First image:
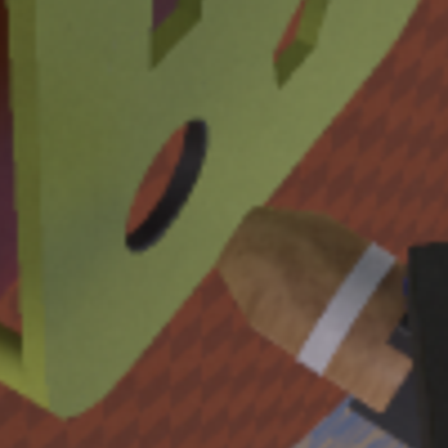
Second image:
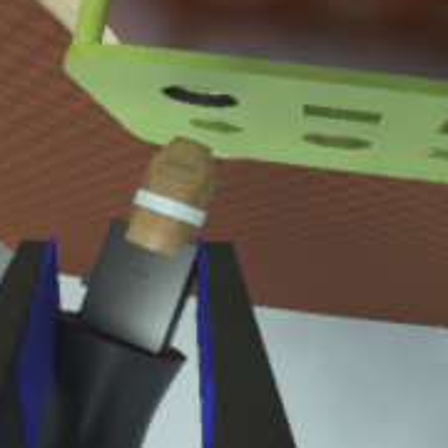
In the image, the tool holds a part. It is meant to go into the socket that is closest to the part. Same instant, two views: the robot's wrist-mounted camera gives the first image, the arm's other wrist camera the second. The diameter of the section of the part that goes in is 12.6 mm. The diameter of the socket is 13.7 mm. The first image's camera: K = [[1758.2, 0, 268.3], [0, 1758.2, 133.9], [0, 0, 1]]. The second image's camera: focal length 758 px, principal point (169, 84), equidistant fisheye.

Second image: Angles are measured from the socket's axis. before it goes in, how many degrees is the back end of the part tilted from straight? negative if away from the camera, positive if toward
-3°

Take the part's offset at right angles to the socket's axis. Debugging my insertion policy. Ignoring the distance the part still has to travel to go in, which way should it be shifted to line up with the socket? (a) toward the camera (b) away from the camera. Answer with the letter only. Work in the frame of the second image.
b

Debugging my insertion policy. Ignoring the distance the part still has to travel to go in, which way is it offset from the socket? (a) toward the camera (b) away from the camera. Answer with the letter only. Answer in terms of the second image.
a

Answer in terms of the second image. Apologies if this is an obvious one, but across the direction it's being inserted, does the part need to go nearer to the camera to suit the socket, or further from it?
further

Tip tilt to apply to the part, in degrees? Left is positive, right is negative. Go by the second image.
+10°
